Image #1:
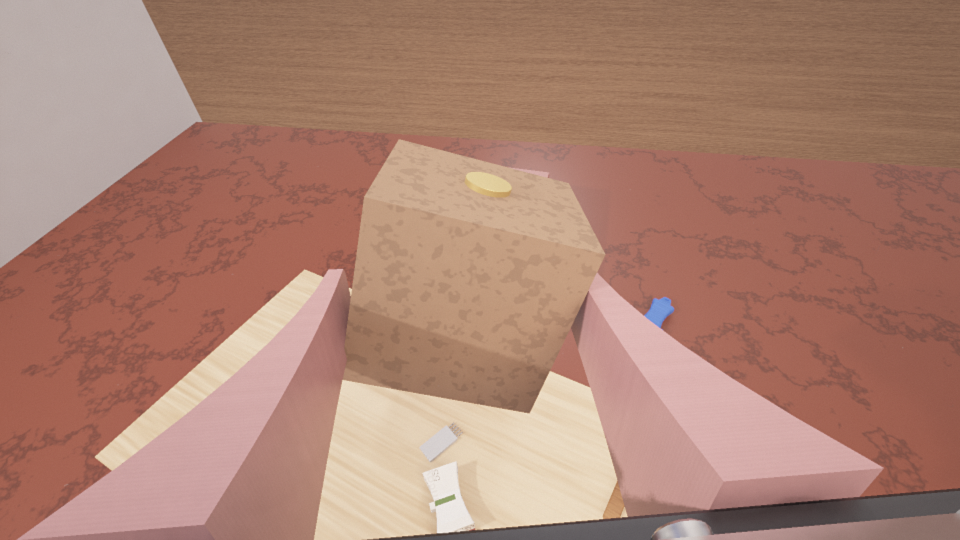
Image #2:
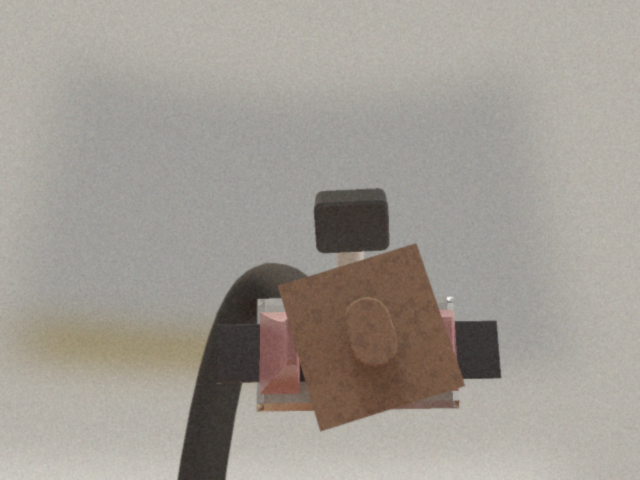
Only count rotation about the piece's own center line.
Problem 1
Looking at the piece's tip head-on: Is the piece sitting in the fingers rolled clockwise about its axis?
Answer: No
